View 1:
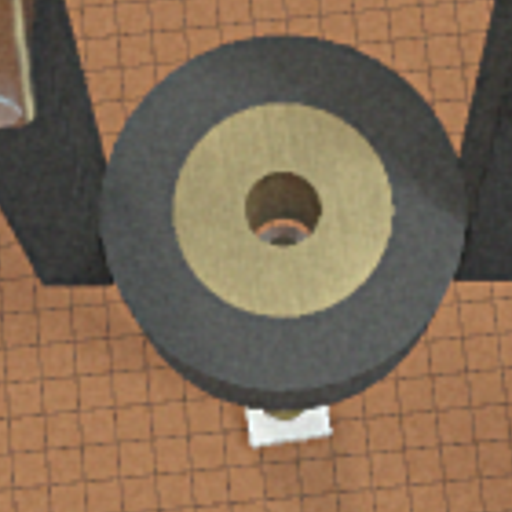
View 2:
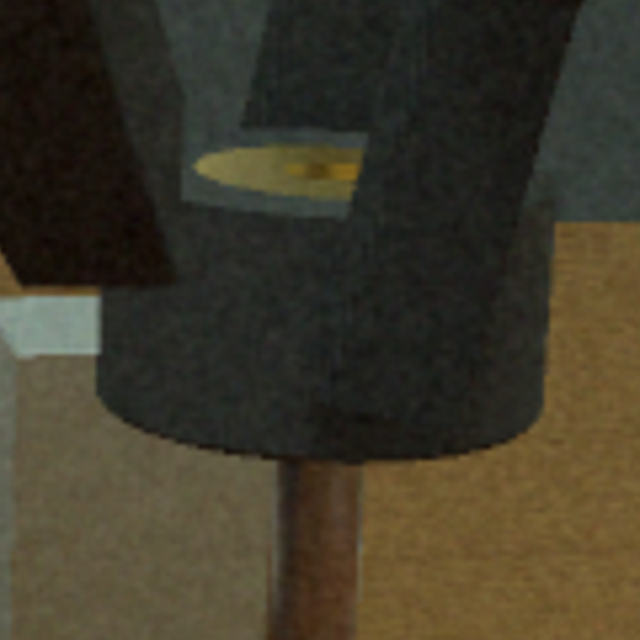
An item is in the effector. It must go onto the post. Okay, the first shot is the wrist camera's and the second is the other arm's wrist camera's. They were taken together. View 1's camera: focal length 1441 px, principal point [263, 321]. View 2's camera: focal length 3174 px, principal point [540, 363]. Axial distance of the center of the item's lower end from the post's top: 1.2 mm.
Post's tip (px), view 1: [283, 254]
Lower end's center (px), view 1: [283, 251]
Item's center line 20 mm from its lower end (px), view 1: [282, 211]
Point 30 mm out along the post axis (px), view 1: [282, 189]
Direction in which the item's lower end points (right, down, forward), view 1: [0.02, 0.17, 0.98]
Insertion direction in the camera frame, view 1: [0.02, 0.17, 0.98]
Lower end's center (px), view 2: [320, 403]
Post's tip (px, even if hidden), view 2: [319, 416]
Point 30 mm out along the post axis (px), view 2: [335, 84]
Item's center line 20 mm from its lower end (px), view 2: [331, 183]
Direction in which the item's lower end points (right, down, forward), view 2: [-0.06, 0.97, 0.25]
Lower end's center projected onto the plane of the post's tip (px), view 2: [319, 416]
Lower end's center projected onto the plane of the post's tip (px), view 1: [283, 254]
